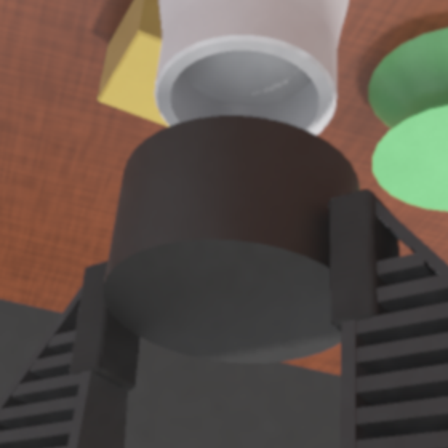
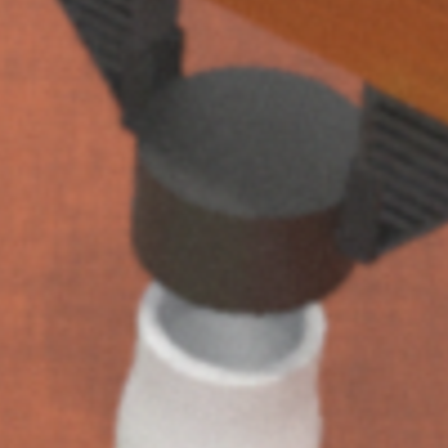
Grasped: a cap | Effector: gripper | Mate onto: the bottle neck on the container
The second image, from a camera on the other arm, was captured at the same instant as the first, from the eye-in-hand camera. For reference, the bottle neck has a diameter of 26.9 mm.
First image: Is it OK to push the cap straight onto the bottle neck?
Yes. It's lined up and straight, so push it straight on.
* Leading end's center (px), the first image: (239, 189)
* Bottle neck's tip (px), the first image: (243, 102)
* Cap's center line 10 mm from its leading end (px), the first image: (233, 251)
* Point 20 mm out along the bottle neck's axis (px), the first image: (234, 213)
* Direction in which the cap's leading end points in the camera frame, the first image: [0.14, -0.82, 0.56]
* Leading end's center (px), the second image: (243, 237)
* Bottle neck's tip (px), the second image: (232, 315)
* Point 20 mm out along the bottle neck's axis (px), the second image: (244, 215)
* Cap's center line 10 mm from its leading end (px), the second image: (249, 185)
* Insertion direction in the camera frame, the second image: [0.03, 0.74, 0.68]
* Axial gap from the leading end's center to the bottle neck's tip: 16.0 mm
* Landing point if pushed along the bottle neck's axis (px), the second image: (233, 317)
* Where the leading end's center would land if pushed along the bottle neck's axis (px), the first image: (245, 102)
